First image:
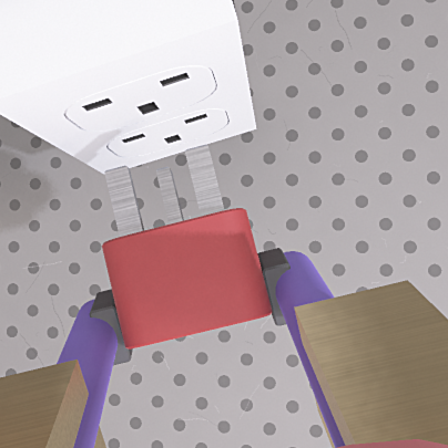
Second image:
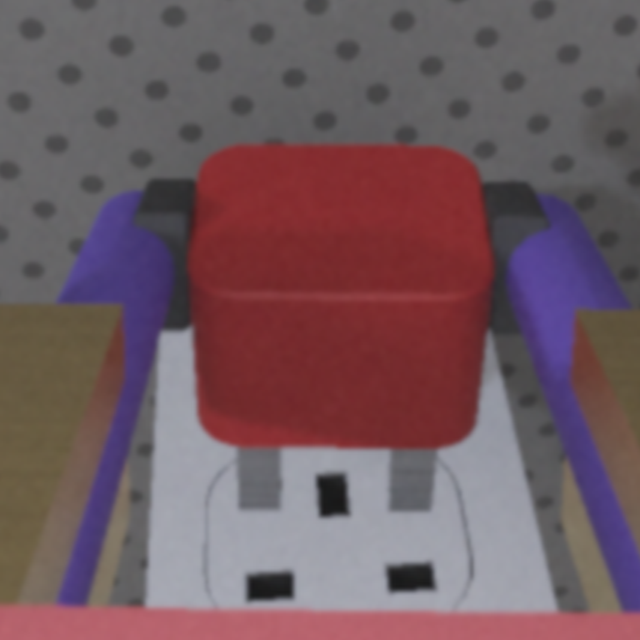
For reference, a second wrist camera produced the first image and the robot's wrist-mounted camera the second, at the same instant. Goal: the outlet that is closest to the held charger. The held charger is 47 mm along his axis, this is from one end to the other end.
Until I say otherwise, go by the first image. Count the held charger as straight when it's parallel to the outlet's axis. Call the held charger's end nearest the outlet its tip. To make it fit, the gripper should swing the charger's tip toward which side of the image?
Left
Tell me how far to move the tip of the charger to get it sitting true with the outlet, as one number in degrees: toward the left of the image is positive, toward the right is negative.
2°
